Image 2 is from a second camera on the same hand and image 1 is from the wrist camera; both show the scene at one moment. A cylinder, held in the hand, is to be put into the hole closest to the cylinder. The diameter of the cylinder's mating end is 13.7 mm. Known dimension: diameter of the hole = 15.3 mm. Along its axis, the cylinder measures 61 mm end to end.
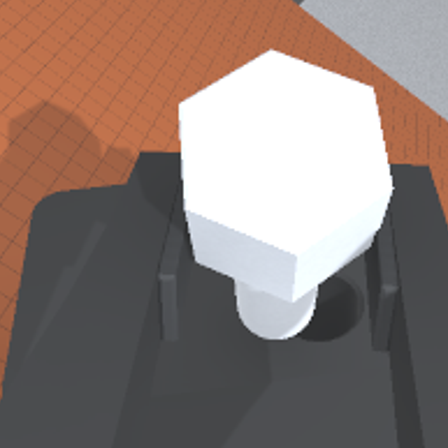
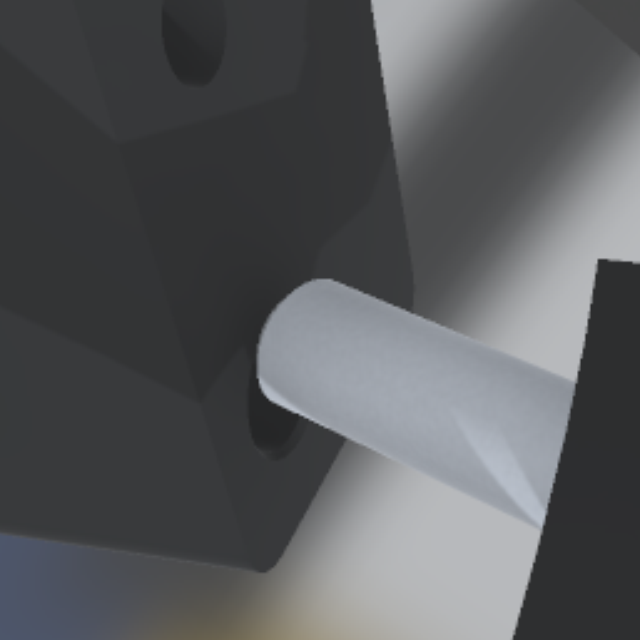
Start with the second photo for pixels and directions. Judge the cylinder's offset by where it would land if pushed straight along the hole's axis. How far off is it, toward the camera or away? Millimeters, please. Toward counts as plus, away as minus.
+6.2 mm

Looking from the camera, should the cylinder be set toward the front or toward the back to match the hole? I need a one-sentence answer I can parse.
It should be set toward the back.

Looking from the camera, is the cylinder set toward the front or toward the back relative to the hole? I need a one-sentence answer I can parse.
It is set toward the front.

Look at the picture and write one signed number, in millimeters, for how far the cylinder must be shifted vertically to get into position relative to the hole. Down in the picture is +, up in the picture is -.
+4.9 mm

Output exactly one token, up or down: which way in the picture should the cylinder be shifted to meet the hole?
down

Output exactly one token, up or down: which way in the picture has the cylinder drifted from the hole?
up

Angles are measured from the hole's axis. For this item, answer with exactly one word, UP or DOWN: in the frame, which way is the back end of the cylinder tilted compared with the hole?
DOWN

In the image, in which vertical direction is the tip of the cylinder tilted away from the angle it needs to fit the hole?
Up

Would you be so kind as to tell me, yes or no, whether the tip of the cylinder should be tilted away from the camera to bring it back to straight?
No

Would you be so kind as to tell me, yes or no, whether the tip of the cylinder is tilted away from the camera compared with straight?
Yes

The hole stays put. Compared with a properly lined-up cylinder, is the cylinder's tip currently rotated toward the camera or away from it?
The tip is rotated 13.8° away from the camera.
